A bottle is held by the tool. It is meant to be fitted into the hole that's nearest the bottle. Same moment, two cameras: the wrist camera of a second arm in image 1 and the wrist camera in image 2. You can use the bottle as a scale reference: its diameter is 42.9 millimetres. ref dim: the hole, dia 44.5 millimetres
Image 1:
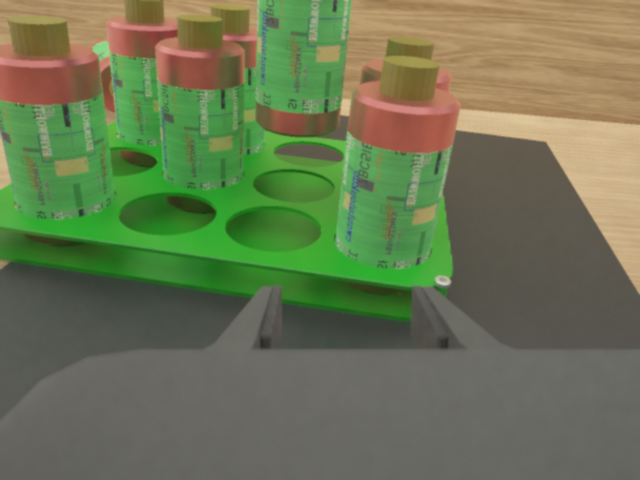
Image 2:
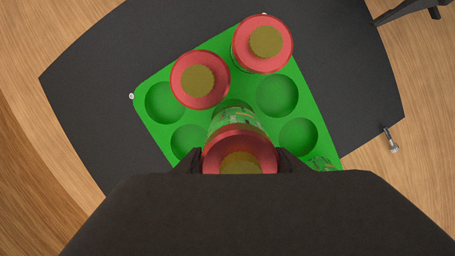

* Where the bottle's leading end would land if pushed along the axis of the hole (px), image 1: x=293, y=184
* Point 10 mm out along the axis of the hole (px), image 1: x=295, y=167
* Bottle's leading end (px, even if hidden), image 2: x=235, y=129
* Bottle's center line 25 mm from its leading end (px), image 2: x=236, y=137
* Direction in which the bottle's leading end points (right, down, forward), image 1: [-0.08, 0.87, 0.49]
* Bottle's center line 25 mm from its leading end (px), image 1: x=300, y=75
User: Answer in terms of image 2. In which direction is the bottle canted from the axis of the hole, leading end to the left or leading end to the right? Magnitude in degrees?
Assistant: 0°
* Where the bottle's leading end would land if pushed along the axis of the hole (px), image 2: x=234, y=120
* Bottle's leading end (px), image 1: x=297, y=124
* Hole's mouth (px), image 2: x=233, y=120
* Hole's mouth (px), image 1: x=294, y=184
